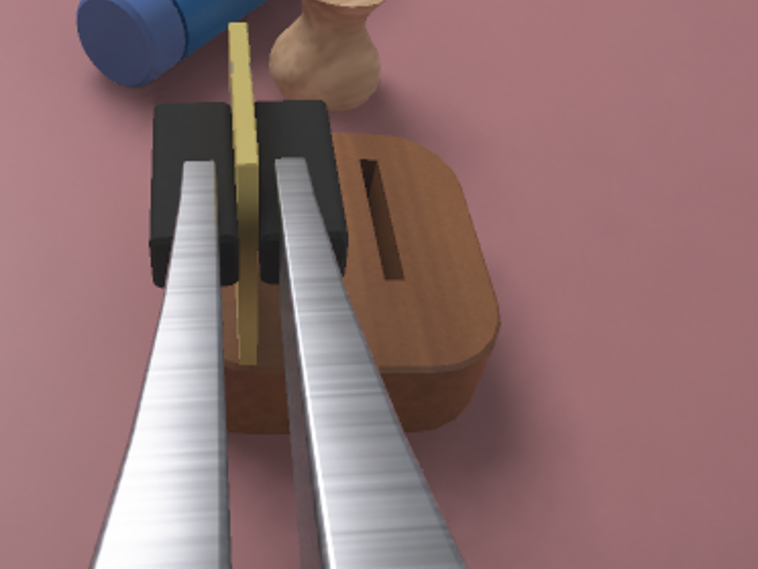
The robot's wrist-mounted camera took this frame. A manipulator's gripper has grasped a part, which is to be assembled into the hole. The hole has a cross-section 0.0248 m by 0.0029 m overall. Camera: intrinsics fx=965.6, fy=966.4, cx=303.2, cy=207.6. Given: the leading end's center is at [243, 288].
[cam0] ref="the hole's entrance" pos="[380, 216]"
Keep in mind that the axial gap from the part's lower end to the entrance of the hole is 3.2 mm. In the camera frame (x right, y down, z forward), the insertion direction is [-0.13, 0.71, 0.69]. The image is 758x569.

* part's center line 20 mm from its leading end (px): [243, 172]
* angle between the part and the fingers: 90°
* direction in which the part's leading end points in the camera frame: [-0.04, 0.71, 0.70]
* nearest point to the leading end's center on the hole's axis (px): [385, 200]
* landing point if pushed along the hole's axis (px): [241, 305]
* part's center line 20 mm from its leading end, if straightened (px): [259, 172]

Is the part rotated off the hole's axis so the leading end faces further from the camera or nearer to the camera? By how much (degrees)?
2° further

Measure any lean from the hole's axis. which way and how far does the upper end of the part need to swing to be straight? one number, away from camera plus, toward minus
+2°

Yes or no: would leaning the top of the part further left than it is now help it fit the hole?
no

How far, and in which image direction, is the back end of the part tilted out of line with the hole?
5° to the left

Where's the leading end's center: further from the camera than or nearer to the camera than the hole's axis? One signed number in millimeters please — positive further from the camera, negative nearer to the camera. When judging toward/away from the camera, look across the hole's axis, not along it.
-22
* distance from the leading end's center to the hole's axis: 27 mm
